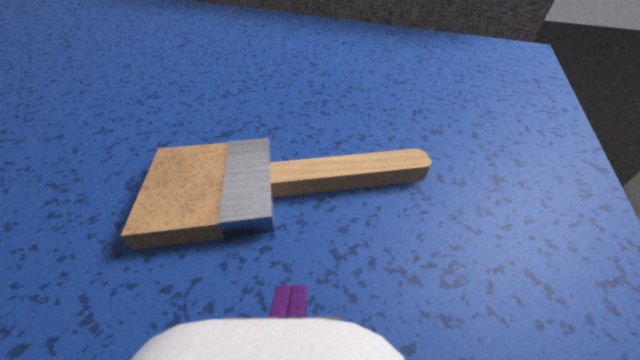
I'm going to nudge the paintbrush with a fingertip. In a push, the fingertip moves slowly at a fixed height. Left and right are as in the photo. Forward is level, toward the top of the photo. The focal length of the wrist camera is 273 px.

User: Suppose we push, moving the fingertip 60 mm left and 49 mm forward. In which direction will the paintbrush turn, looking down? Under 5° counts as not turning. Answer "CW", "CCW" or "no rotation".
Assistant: CW
